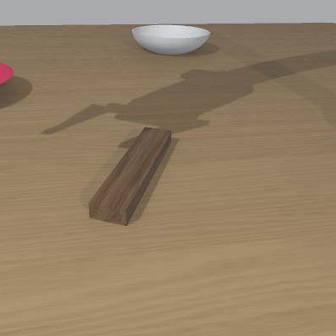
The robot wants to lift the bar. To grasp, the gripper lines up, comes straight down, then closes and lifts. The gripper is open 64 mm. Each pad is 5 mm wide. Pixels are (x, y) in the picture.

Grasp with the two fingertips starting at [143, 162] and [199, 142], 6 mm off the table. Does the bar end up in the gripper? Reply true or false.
false
